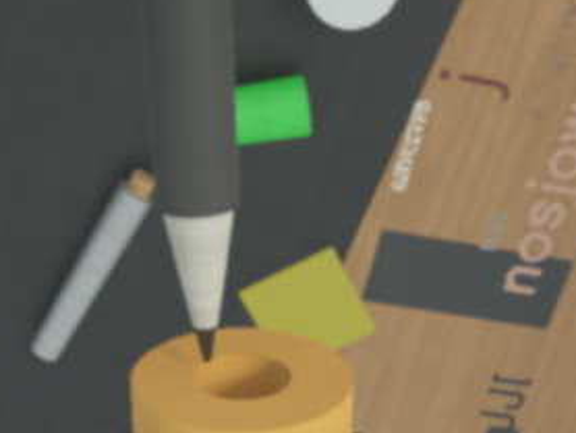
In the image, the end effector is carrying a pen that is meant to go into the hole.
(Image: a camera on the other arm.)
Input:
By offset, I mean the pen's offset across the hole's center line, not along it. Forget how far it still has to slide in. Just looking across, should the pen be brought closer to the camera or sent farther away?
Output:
closer
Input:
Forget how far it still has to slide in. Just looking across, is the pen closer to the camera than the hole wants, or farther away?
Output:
farther away
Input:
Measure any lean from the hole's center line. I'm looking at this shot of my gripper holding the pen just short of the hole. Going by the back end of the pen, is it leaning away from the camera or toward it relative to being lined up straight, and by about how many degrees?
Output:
Away from the camera, 1.7°
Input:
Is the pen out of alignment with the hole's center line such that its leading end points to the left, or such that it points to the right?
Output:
Right
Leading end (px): (207, 361)
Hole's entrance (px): (242, 376)
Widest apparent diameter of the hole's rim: 99 px
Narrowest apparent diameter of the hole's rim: 46 px
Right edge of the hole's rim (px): (291, 375)
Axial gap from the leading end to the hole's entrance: 1.2 mm
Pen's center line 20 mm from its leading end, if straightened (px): (204, 187)
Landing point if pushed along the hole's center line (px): (207, 371)
